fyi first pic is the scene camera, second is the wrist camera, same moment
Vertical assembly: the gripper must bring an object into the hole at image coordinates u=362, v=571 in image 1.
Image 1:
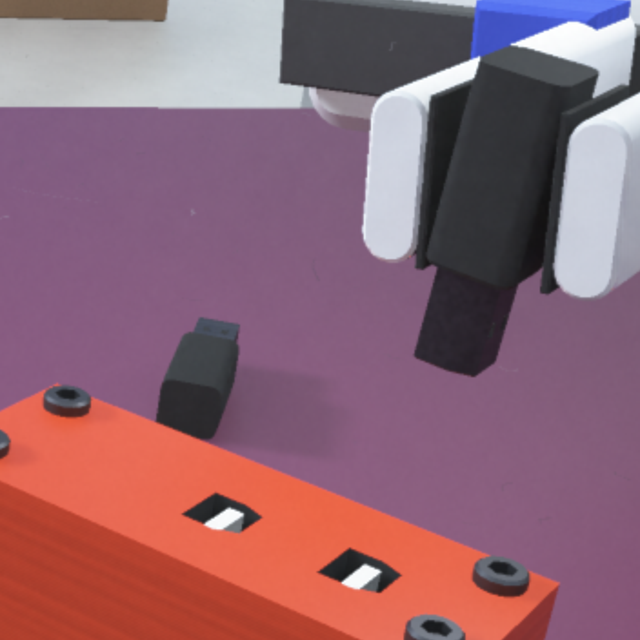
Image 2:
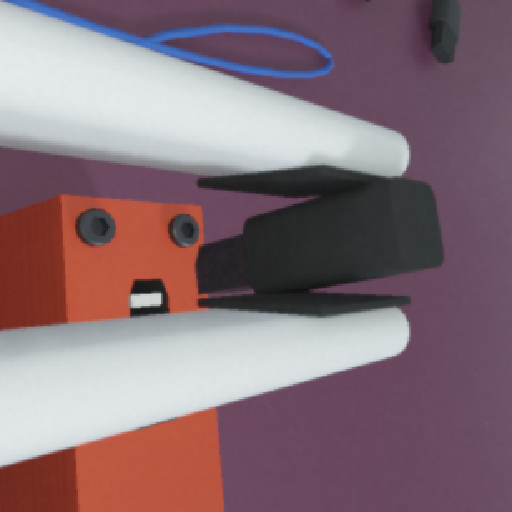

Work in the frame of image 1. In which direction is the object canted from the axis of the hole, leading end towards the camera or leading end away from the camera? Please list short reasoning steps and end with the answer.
Leading end at x=456, y=359
30 mm back along its center line: x=525, y=114
If it were straight, that would be at x=512, y=109
The difference has a component of 2.4 px towards the camera
At about 2.3 px/mm, that's 2.4 / 2.3 = 1.0 mm
Its rear end leans asin(1.0 / 30) = 2° that way, so its leading end points away from the camera
Final answer: away
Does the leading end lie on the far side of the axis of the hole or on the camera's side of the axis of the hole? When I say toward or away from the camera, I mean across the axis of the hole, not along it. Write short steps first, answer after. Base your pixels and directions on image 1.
Image 1: leading end at x=456, y=359, hole at x=362, y=571
Image 2: leading end at x=215, y=269, hole at x=149, y=299
Let g be the gap along the axis, d the offset away from image 1's camera, and s the offset to the right in image 1
s ≈ 5.4 mm
In image 1 it looks 26.4 mm out along the axis: 0.88 g + 0.48 d - 0.01 s = 26.4
In image 2 it looks 9.8 mm out along the axis: 0.56 g - 0.78 d - 0.27 s = 9.8
Solving: g = 27.3 mm, d = 5.1 mm
Final answer: far side
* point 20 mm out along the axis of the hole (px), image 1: x=393, y=424
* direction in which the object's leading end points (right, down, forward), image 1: [-0.13, 0.87, 0.48]
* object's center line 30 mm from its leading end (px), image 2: x=379, y=232
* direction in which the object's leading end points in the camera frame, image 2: [-0.80, 0.17, 0.57]
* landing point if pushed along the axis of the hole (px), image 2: x=115, y=284
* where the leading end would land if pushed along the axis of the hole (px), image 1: x=411, y=561
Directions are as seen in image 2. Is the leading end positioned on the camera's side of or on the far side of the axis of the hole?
camera's side
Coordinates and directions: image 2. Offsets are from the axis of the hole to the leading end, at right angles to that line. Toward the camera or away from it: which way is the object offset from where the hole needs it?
Toward
